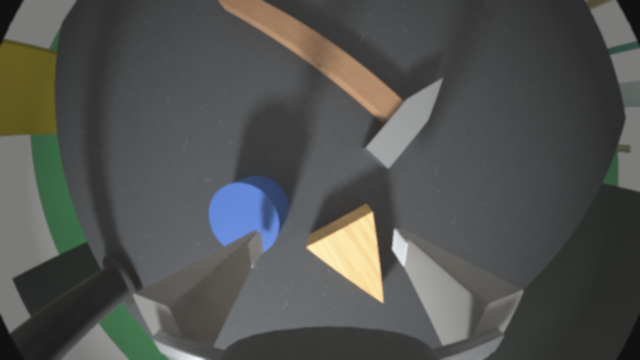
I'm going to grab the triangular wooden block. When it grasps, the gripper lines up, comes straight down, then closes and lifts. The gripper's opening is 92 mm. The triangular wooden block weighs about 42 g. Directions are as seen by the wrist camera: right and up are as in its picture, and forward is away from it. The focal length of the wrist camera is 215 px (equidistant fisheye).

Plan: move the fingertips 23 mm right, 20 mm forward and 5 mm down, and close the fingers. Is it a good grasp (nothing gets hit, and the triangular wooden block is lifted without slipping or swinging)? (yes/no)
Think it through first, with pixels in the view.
Open fingertips: (297, 240) and (411, 236)
Their height above the table: 30 mm
Way in: clear.
Between the pads: nothing. They close 3 mm short of it.
Answer: no
